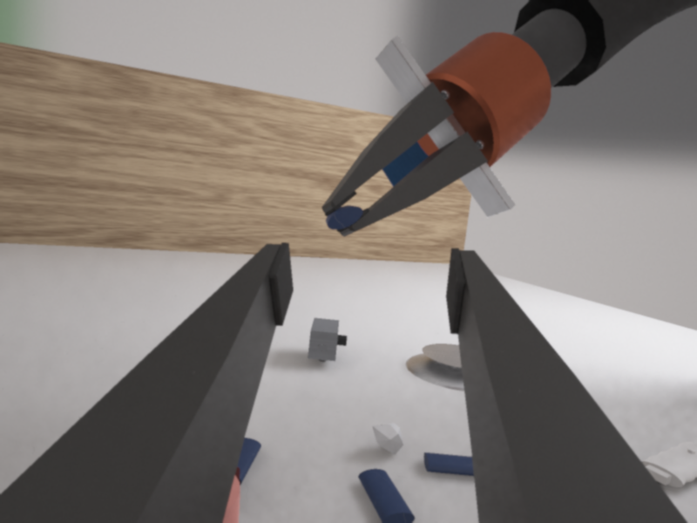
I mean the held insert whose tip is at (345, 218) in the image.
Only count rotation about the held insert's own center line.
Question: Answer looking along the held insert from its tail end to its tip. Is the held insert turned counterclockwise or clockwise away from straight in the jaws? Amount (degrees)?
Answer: Counterclockwise, 12°
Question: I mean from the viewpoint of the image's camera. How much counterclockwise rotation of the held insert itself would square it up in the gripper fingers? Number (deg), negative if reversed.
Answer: +12
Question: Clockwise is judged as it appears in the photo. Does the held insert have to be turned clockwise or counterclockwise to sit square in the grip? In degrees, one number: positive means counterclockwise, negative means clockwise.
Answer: +12
